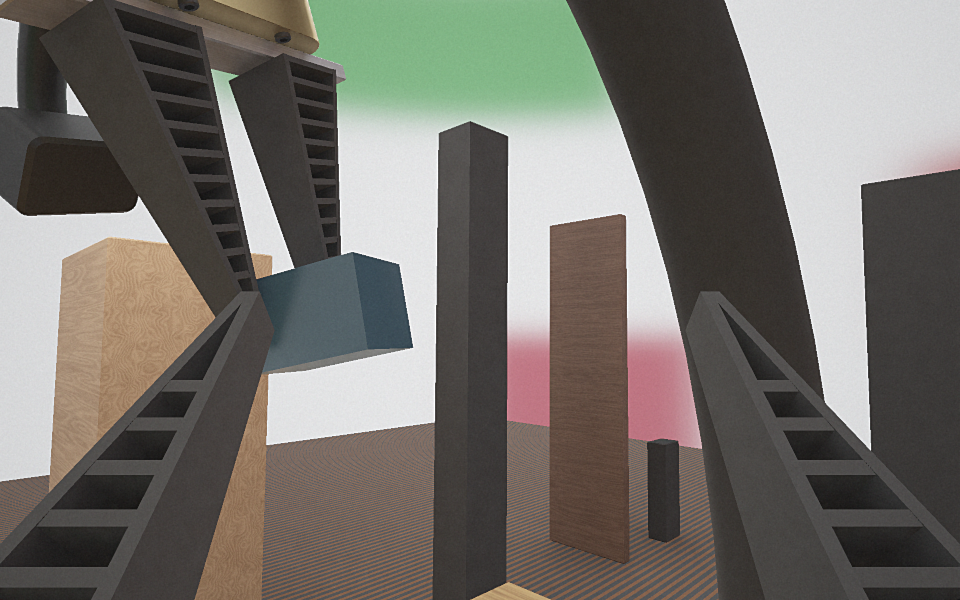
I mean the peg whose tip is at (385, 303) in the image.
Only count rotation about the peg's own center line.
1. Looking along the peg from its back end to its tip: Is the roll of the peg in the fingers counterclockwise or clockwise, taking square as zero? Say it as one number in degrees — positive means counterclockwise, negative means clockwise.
13
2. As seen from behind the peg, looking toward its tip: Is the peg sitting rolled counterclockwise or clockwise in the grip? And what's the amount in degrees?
13° counterclockwise
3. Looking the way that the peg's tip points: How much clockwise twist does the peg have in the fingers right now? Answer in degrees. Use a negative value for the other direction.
-13
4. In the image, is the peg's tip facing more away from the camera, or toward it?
Toward
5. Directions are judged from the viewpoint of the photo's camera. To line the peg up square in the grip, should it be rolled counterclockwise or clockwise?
Counterclockwise
